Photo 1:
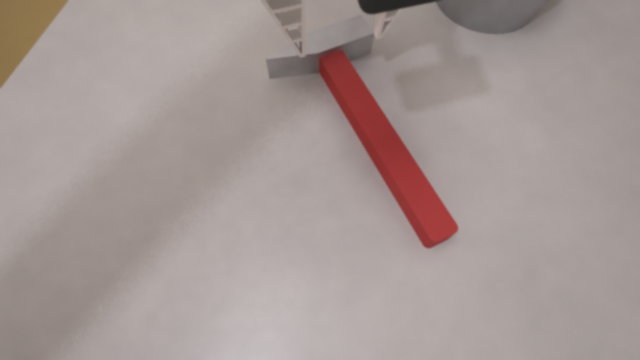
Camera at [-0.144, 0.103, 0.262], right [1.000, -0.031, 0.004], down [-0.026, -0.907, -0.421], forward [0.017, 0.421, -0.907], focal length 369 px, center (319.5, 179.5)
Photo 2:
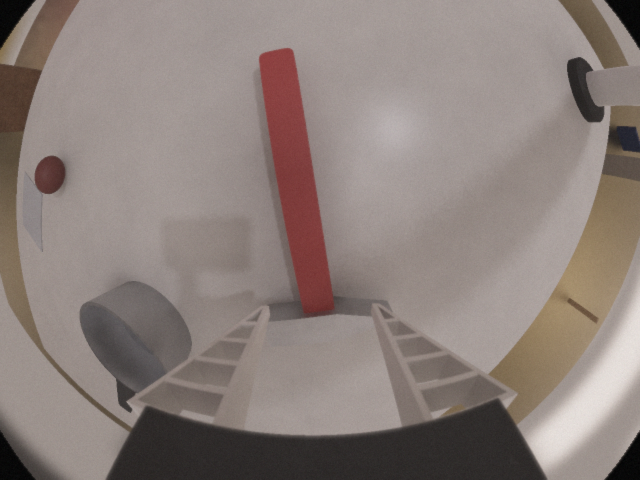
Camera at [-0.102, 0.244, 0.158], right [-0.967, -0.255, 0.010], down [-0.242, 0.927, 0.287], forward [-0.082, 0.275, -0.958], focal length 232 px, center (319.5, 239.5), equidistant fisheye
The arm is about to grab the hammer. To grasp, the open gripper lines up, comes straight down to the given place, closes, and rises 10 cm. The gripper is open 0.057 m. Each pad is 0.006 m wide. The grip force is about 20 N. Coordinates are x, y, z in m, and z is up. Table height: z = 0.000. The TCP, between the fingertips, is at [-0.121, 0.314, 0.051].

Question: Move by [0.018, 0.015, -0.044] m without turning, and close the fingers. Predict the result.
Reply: A finger hits the hammer on the way in.

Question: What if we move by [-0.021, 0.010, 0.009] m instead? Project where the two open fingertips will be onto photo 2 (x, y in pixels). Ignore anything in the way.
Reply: [301, 342] and [401, 336]

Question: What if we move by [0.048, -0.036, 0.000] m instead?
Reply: [195, 229] and [302, 226]

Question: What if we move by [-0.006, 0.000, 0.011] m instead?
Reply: [276, 325] and [385, 321]
